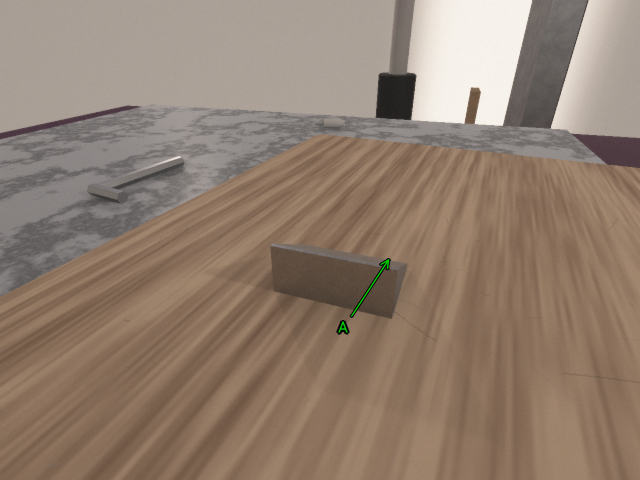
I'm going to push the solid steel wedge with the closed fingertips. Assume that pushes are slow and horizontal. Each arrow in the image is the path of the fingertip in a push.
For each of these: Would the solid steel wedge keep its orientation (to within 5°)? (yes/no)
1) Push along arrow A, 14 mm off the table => no
